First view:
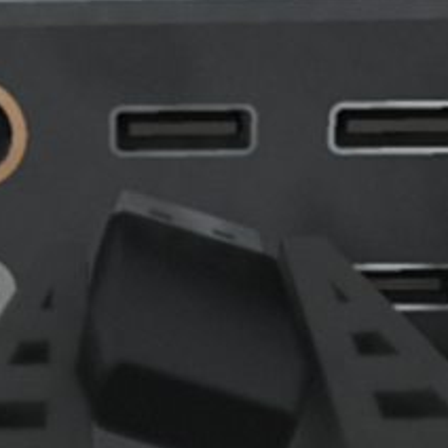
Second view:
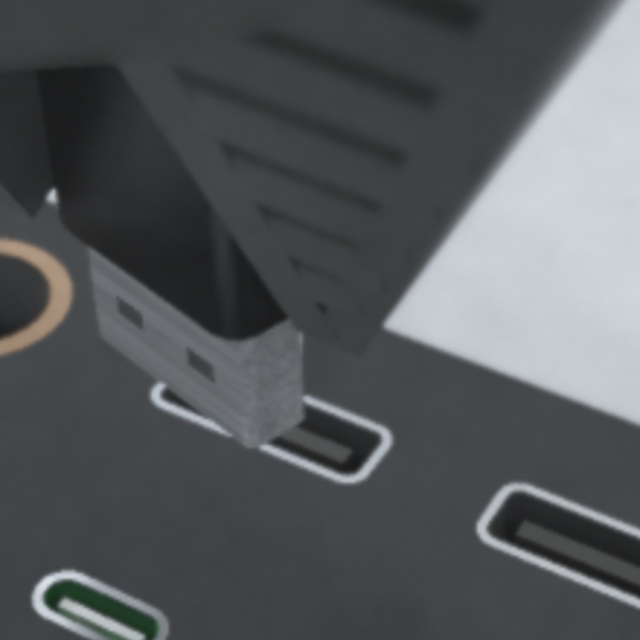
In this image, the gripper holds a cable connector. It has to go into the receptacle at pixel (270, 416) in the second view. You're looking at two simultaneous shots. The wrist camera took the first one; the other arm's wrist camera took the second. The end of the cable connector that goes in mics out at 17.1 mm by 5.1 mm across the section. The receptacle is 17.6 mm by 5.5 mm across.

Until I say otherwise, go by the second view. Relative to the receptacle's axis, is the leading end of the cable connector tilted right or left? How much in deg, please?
2.2 degrees right
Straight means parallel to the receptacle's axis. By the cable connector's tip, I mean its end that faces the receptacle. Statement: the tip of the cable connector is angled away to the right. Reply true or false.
true
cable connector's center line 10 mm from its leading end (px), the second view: (188, 257)
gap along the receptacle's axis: 11 mm
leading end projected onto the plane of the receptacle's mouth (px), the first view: (179, 194)
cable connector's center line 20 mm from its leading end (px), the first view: (188, 311)
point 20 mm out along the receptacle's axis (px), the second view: (270, 204)
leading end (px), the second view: (199, 375)
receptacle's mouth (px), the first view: (183, 130)
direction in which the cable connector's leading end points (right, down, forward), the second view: [0.01, 0.72, 0.69]
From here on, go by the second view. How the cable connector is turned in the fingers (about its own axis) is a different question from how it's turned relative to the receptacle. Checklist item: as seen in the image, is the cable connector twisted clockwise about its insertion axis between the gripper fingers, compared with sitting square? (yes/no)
Yes
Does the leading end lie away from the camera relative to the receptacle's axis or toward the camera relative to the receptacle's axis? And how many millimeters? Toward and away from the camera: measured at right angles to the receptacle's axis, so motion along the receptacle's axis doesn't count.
7 mm toward
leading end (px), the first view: (184, 227)
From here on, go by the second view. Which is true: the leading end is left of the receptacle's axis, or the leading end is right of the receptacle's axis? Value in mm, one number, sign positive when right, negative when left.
-5
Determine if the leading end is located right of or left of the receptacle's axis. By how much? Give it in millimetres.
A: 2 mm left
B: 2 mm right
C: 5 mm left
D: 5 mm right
C
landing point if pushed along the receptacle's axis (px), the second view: (203, 485)
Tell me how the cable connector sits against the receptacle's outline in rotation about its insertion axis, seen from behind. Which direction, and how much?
Clockwise, 18.3 degrees
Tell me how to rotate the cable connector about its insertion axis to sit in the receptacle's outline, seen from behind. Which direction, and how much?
Counterclockwise, 18.3 degrees
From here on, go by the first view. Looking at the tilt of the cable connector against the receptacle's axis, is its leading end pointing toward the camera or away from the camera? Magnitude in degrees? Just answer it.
0.7 degrees away
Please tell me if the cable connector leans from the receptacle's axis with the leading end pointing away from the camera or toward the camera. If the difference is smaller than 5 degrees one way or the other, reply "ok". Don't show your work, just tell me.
ok
